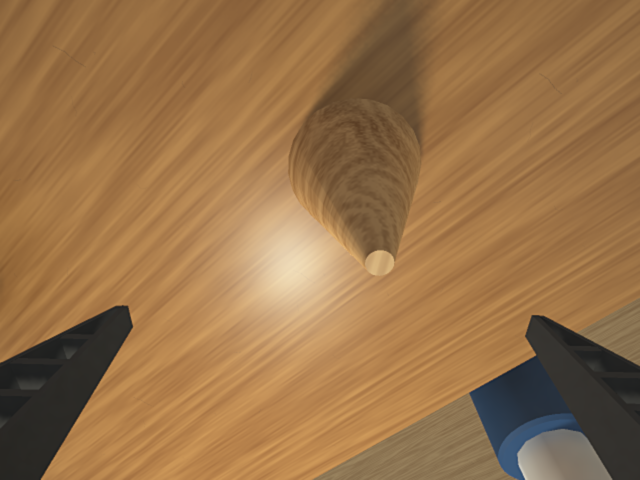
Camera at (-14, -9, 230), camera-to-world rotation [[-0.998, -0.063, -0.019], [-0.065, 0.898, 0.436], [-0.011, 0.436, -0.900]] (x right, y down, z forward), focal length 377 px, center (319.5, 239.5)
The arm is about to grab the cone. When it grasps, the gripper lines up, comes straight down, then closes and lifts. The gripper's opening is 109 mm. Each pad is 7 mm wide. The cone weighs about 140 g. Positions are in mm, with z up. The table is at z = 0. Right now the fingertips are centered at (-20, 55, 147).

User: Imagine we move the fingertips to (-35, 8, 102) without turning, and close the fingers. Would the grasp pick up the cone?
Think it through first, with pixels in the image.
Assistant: Open fingertips: (216, 117) and (550, 125)
Their height above the table: 102 mm
Way in: clear.
Between the pads: nothing. They close 30 mm to the side of it.
Answer: No.

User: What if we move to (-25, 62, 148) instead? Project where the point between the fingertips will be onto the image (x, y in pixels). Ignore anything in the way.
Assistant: (346, 345)

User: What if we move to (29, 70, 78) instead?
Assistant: (217, 244)

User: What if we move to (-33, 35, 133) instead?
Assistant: (378, 237)

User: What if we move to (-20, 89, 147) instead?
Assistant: (321, 406)

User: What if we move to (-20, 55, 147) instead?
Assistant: (328, 320)

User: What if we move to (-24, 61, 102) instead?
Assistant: (337, 259)

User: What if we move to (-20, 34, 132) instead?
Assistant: (334, 227)
